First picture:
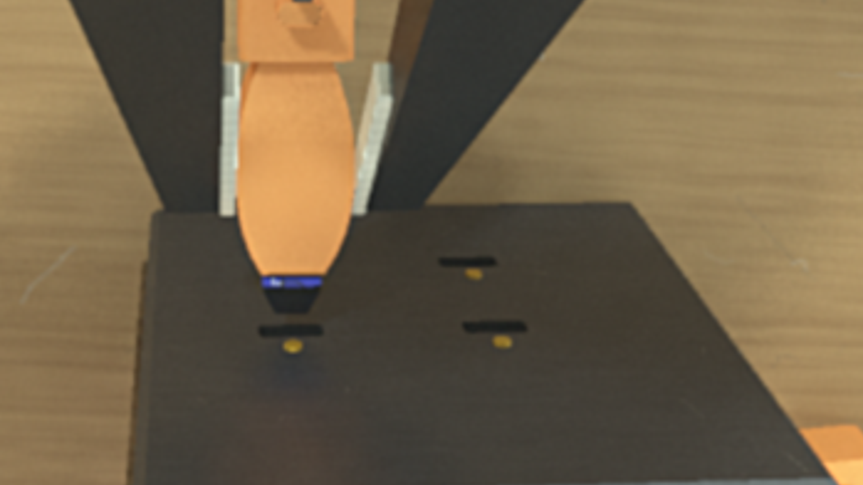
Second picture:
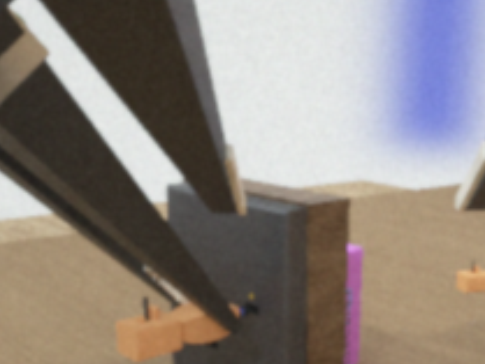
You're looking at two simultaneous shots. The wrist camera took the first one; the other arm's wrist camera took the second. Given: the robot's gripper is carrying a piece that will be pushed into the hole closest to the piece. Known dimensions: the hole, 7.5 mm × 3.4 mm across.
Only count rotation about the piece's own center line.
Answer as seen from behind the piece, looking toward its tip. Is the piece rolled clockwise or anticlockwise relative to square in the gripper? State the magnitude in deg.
0°
